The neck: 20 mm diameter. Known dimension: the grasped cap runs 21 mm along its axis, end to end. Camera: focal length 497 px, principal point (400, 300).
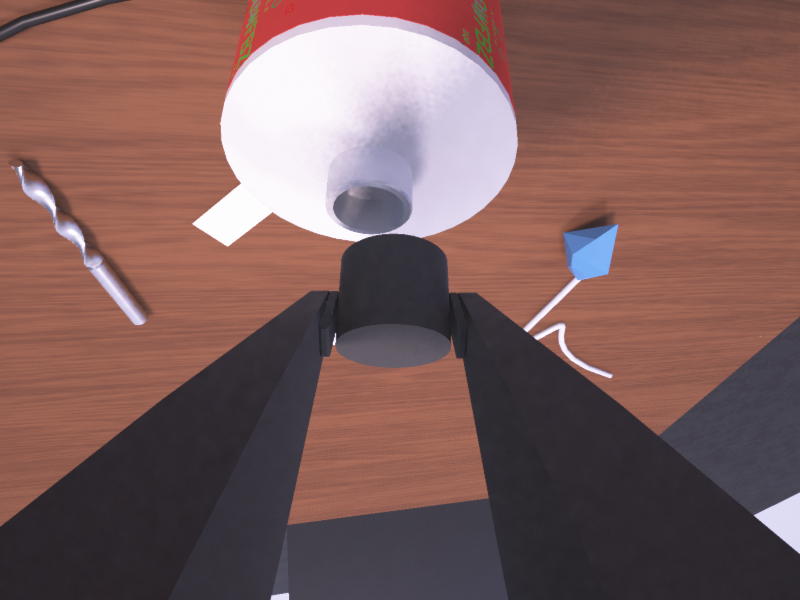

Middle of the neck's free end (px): (368, 210)
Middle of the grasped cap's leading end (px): (394, 263)
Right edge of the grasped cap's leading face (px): (447, 265)
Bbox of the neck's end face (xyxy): [327, 182, 410, 234]
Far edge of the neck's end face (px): (369, 234)
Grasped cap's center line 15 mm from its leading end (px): (393, 321)
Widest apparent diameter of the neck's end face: 84 px
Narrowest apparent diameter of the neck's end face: 52 px
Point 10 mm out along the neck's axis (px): (367, 246)
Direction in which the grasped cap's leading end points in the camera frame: [0.01, -0.89, 0.46]
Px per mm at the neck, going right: 4.4
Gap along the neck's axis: 10 mm
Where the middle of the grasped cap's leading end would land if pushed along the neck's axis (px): (394, 228)
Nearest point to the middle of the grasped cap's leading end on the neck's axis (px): (367, 246)
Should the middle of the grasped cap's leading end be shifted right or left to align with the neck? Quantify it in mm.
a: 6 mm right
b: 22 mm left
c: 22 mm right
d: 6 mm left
d
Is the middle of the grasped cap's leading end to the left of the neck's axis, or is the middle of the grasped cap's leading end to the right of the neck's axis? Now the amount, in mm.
6 mm right
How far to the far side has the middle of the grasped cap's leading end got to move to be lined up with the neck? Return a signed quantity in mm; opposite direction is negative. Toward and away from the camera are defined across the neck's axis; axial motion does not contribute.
-7
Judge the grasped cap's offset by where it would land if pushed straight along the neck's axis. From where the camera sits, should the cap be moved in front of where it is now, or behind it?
in front
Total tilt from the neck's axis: 0.0°
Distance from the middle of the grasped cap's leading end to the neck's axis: 9 mm
